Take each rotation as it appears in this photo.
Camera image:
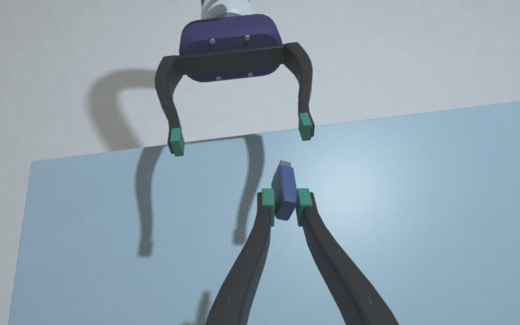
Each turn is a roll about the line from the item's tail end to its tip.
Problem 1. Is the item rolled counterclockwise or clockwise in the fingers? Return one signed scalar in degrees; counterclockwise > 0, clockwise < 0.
-18
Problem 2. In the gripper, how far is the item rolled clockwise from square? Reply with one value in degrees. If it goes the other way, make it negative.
18
